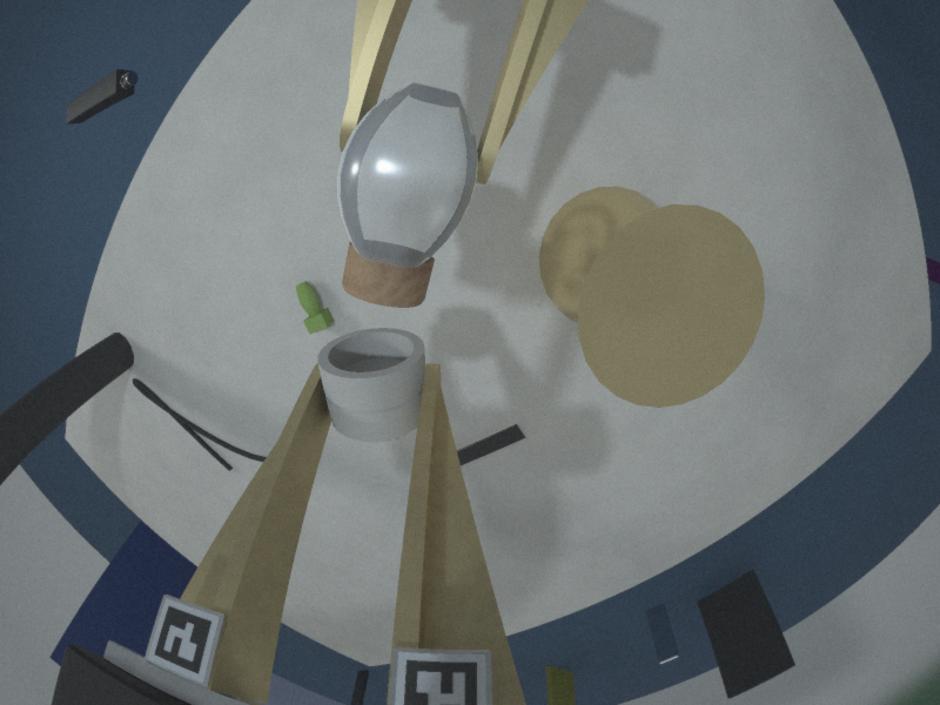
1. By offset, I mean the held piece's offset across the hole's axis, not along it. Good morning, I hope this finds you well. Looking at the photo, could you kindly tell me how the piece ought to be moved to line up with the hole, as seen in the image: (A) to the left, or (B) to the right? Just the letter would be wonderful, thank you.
A
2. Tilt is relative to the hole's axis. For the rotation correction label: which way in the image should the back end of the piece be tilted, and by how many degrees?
Left, 16.6°
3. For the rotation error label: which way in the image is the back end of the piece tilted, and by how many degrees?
Right, 16.6°
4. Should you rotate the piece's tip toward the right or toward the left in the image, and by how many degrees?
Toward the right, 16.6°
